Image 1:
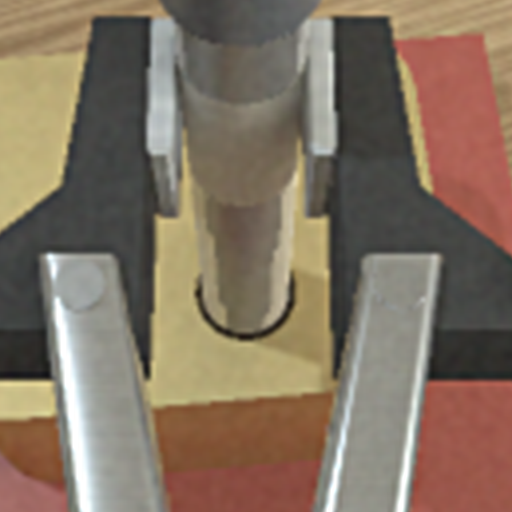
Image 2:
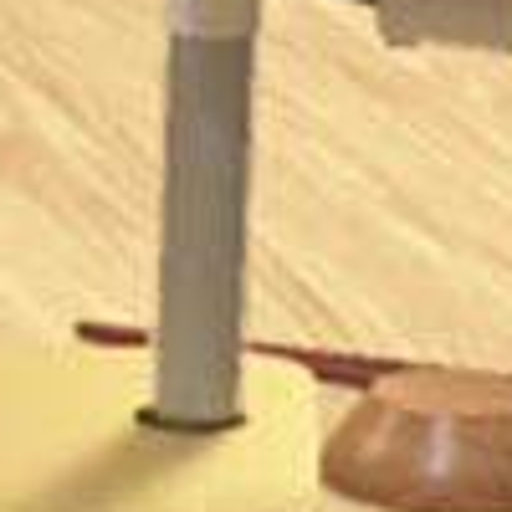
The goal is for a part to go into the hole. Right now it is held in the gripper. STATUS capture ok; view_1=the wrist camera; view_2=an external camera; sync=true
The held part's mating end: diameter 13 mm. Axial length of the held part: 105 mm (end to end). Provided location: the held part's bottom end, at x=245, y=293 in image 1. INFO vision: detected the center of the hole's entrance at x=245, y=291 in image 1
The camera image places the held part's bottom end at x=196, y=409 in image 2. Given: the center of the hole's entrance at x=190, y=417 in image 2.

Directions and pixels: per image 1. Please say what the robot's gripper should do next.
It's lined up and straight, so slide it straight in.
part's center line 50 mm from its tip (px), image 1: x=243, y=160
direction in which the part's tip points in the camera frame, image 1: [0.00, 0.45, 0.89]
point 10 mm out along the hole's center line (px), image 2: x=193, y=344
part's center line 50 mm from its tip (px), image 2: x=210, y=40
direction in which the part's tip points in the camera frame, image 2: [-0.03, 0.97, 0.26]
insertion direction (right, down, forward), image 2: [-0.03, 0.97, 0.26]
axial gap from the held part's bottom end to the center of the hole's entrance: 1.1 mm
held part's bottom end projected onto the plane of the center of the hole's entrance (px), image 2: x=195, y=417
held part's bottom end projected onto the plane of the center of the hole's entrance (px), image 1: x=245, y=295
